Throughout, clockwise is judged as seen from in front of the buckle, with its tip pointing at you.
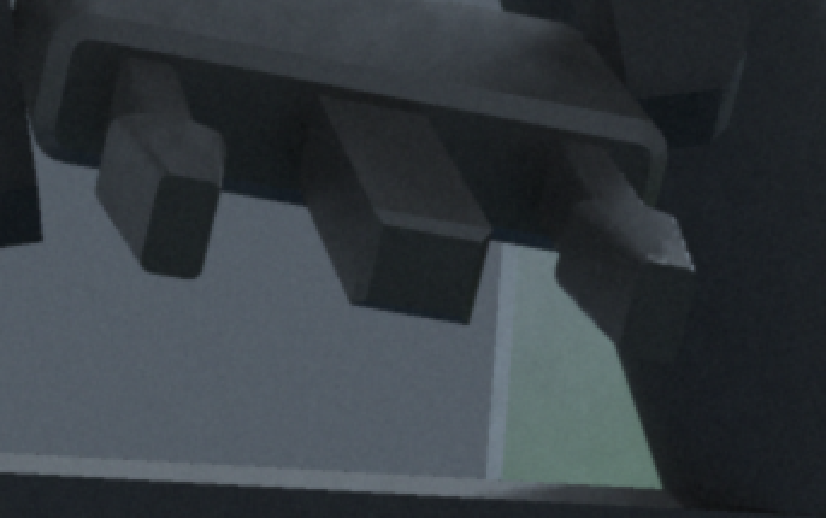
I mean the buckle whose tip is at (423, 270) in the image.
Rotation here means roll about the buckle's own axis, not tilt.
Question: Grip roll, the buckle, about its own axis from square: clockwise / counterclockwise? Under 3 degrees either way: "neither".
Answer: Clockwise
